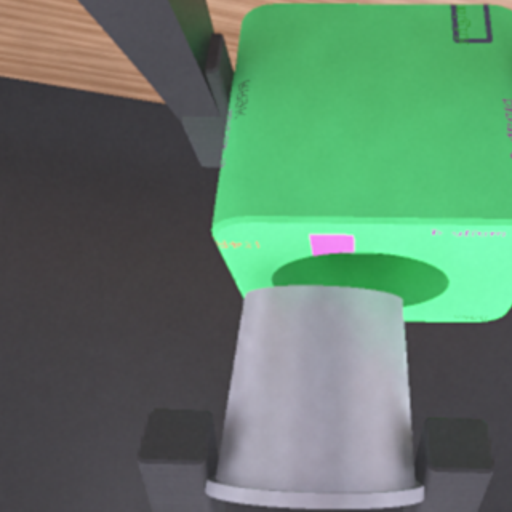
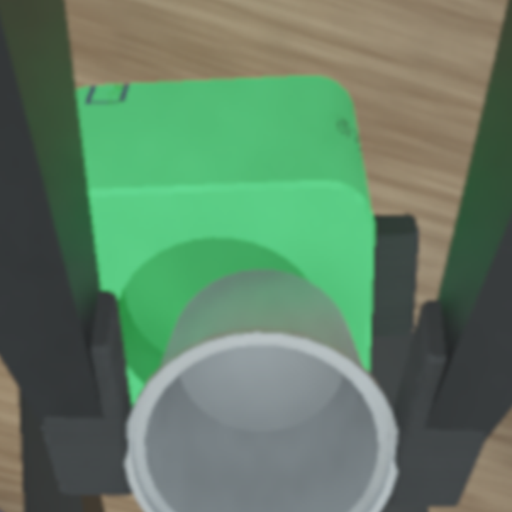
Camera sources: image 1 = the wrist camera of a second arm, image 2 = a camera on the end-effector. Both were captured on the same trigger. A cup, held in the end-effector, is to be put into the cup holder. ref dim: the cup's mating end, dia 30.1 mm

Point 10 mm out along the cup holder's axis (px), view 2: (217, 365)
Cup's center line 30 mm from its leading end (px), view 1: (316, 474)
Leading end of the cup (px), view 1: (324, 298)
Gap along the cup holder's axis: 4 mm
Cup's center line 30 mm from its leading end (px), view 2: (260, 447)
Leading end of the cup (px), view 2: (261, 354)
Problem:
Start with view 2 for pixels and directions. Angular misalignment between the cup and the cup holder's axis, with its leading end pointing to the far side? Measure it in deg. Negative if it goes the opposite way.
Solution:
9
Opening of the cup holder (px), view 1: (360, 284)
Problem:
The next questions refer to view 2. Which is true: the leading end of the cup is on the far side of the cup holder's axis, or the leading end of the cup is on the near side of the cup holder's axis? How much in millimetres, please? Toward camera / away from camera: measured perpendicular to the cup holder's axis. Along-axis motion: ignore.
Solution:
Far side, 2 mm
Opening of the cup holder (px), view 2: (219, 331)
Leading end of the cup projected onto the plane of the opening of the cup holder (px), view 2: (261, 342)
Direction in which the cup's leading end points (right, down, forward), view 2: [0.04, -0.48, 0.88]
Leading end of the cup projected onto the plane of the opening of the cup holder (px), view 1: (324, 279)
